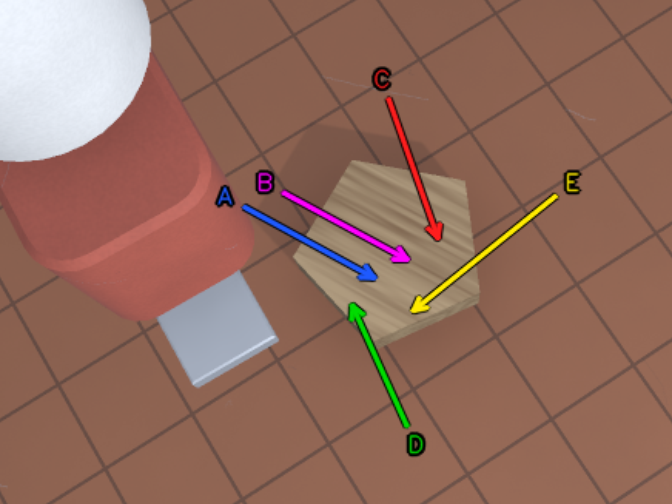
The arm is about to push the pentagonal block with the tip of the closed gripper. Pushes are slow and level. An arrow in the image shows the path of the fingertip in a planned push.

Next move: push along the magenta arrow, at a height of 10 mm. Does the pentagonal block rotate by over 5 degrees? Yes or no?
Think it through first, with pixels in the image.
The push goes from (283, 192) to (407, 259).
In the image, it goes mostly right.
The center of mass is at (393, 251).
The push's line passes through the center of mass.
Pushing right, through the center of mass, slides it with almost no turn.
Answer: No
